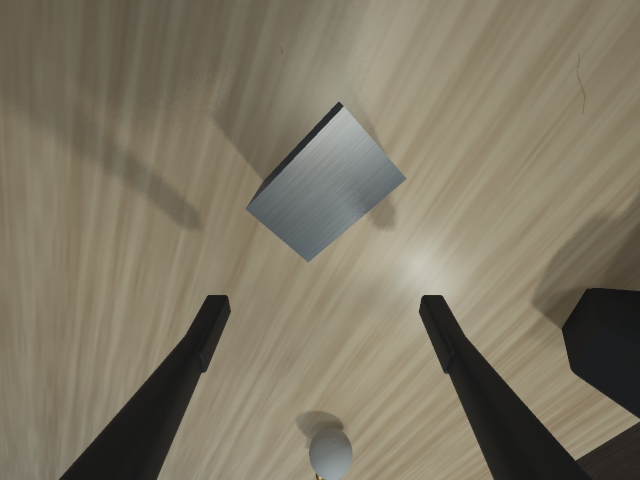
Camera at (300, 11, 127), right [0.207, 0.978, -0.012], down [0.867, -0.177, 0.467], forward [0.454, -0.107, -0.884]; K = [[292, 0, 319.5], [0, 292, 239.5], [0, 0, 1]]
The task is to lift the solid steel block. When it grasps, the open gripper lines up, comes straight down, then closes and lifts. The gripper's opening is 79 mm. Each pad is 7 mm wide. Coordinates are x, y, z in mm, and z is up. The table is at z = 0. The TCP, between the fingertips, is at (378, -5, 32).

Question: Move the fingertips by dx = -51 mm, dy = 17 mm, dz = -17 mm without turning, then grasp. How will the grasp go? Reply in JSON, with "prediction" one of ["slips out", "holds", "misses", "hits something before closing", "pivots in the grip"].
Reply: {"prediction": "holds"}
